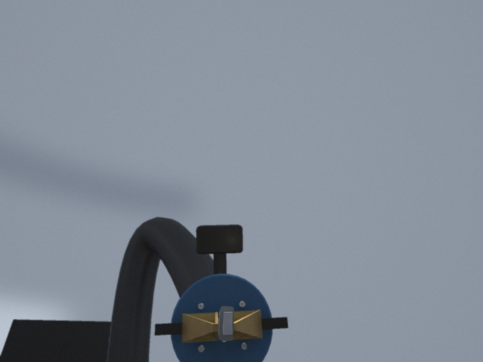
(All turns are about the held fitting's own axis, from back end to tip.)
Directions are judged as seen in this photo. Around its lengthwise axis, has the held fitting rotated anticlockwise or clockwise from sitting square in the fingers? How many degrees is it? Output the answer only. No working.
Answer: 4.5° clockwise
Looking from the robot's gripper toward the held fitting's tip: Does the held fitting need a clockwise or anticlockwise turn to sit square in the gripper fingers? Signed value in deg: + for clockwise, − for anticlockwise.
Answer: +4.5
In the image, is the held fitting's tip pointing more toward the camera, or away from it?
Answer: toward
